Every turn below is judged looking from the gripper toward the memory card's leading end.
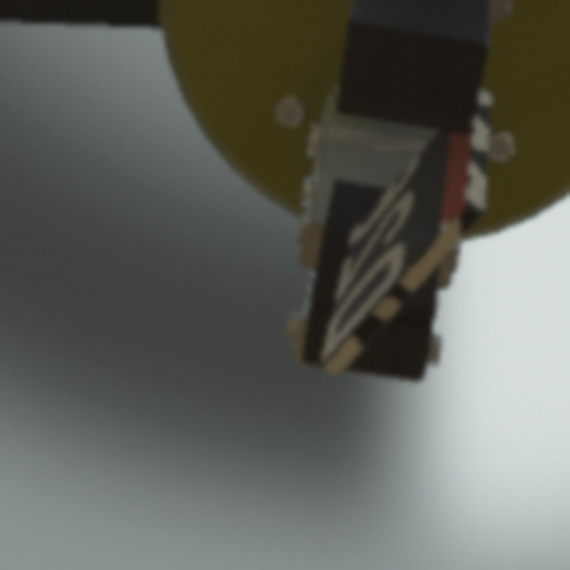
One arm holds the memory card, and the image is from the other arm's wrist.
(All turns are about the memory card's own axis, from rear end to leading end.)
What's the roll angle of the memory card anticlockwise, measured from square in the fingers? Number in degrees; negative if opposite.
29
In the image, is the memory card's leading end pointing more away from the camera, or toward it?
toward
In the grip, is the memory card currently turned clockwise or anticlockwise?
anticlockwise
